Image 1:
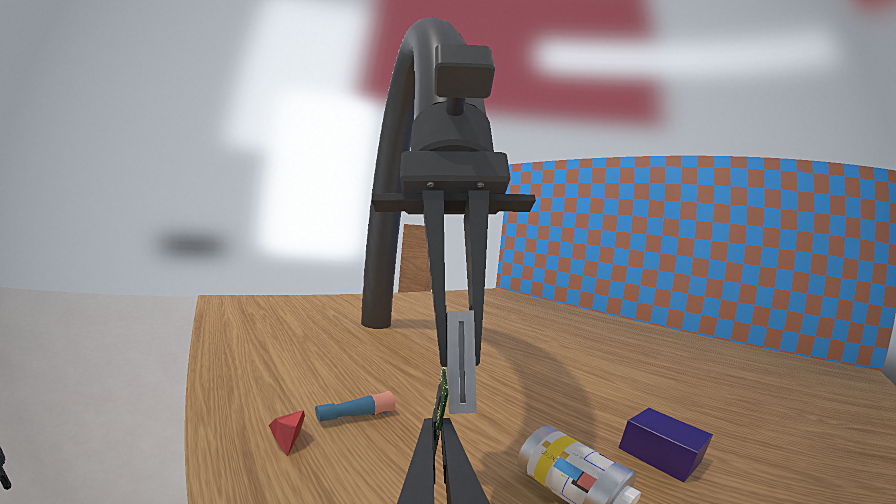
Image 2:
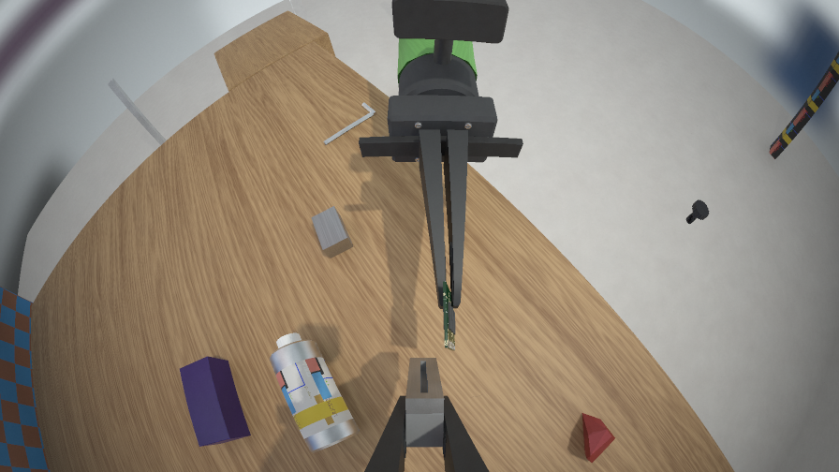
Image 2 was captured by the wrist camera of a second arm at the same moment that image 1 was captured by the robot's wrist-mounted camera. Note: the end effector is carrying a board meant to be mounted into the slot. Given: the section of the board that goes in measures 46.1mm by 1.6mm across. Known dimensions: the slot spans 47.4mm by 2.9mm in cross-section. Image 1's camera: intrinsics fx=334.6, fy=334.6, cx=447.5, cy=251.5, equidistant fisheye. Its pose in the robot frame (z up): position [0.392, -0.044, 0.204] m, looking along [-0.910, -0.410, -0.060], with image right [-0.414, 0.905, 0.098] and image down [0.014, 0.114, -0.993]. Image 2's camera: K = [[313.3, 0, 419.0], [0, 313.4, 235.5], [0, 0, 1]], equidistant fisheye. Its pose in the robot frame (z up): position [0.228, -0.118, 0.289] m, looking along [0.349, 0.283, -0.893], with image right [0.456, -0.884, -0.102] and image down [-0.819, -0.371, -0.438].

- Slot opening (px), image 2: (423, 374)
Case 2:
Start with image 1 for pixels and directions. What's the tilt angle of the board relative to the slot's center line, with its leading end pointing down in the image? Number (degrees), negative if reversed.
-17
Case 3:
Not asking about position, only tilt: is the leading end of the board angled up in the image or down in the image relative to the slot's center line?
Up
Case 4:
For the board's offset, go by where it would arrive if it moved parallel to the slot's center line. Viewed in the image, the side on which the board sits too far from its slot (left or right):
Left
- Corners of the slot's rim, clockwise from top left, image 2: (420, 360), (425, 360), (428, 392), (421, 392)
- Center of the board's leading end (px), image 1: (436, 404)
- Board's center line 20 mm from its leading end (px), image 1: (437, 422)
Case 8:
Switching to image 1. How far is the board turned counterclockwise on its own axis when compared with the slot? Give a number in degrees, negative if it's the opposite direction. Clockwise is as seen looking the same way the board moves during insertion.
-11
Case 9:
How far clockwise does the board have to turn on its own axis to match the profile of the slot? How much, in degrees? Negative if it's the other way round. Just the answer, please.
-11
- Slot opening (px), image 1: (462, 362)
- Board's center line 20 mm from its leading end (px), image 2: (449, 314)
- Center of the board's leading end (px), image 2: (450, 349)
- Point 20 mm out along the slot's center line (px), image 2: (423, 335)
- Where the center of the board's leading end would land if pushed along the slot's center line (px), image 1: (436, 402)
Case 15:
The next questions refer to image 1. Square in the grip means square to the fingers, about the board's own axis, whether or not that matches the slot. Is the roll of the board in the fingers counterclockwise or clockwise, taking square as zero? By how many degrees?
Clockwise, 11 degrees
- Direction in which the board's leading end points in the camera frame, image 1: [-0.05, -0.01, 1.00]
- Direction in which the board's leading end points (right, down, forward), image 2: [0.01, 0.92, -0.39]
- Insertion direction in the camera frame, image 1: [-0.04, 0.28, 0.96]
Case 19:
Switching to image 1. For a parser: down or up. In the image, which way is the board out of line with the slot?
down
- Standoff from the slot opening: 6.8 mm
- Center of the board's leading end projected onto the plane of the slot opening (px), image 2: (450, 360)
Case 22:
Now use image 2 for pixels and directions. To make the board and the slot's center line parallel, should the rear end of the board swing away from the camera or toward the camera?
Toward
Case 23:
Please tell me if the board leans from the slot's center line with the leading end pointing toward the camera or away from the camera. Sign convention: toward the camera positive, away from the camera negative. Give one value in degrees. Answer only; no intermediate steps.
+17
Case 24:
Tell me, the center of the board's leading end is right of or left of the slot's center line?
Right
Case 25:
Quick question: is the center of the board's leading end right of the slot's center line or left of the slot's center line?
Right
